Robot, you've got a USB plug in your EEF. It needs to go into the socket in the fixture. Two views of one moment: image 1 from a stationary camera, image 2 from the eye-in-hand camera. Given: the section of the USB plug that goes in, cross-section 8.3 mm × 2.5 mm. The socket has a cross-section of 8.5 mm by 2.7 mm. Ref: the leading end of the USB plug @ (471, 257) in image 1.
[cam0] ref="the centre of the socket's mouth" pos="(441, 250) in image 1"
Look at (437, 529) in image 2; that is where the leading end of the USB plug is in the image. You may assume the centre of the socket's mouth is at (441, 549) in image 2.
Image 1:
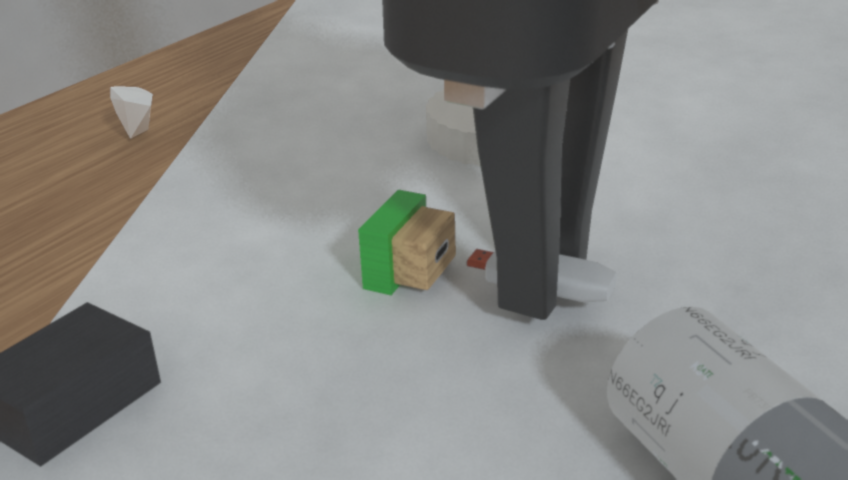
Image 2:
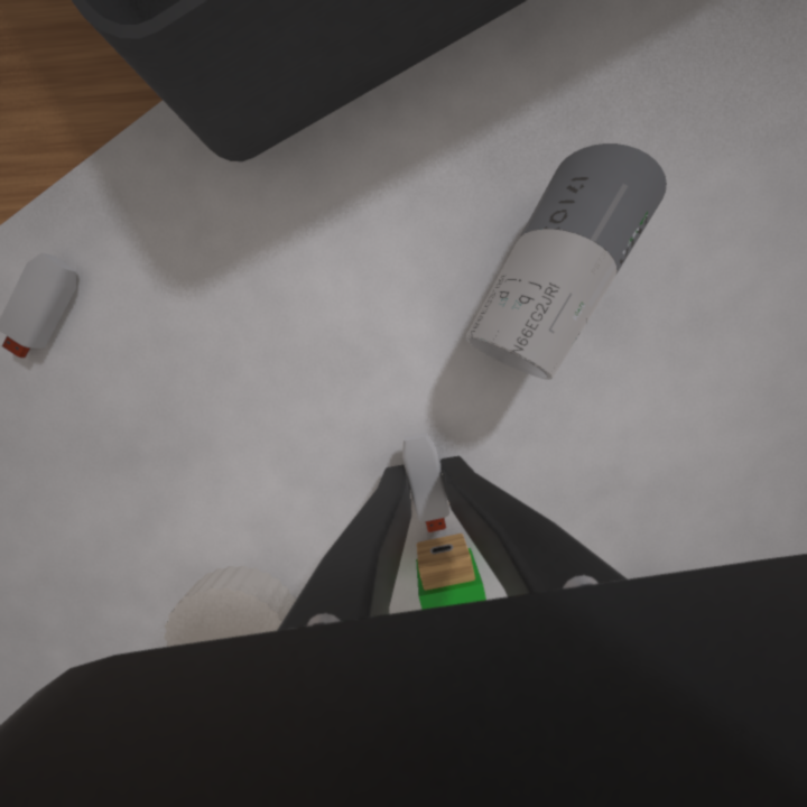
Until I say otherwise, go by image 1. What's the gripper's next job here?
It's lined up and straight, so push it straight in.
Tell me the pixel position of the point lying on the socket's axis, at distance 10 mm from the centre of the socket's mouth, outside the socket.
(473, 257)
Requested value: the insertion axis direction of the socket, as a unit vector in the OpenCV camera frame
[-0.91, -0.18, 0.37]
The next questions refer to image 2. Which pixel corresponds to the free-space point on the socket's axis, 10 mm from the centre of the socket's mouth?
(436, 528)
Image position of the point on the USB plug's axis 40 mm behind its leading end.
(416, 441)
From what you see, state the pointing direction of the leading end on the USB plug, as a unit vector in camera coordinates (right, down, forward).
[0.22, 0.96, 0.18]
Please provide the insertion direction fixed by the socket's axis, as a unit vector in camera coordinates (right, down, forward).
[0.23, 0.96, 0.18]
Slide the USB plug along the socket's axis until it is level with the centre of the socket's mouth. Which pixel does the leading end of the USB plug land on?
(441, 548)
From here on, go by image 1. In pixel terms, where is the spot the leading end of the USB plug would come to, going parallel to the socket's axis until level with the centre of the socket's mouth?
(441, 251)
